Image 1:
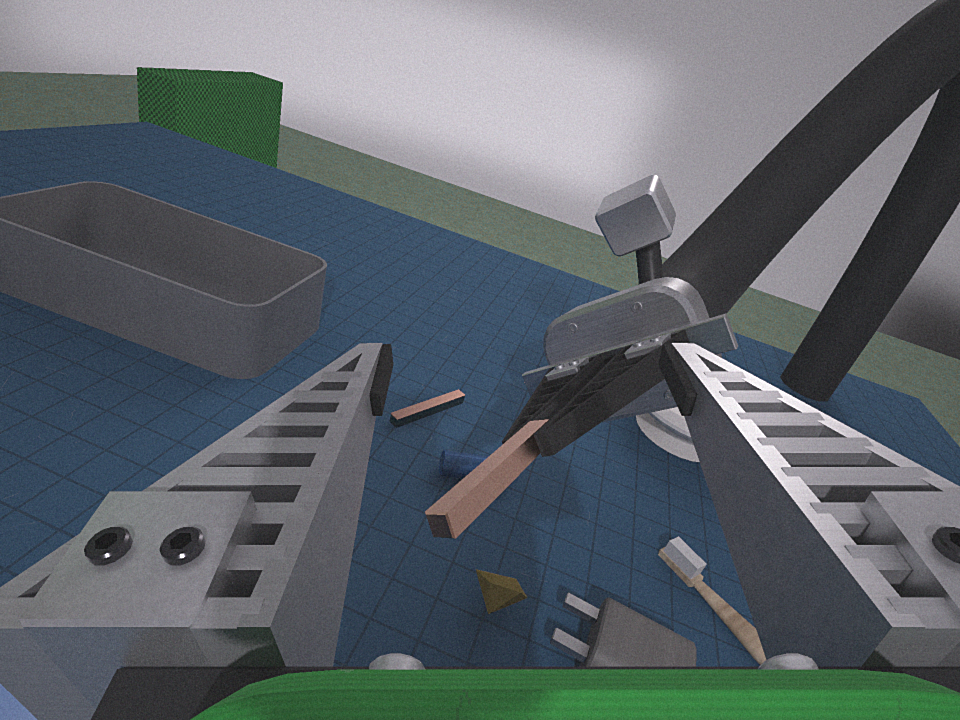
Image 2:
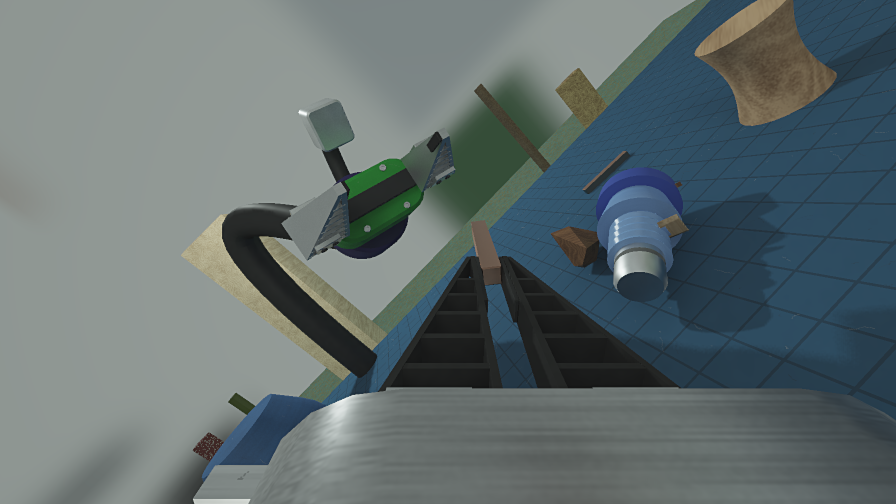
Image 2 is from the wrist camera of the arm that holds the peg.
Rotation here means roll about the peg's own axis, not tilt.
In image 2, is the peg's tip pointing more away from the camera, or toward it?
Away

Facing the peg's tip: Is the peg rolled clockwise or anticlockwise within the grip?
Clockwise

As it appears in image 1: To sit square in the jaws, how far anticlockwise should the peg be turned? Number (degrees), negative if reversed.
7
